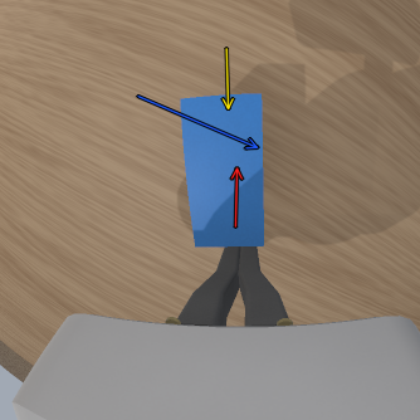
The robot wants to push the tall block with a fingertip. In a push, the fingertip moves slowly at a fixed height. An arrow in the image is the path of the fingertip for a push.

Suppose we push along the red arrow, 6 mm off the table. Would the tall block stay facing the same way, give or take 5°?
Yes
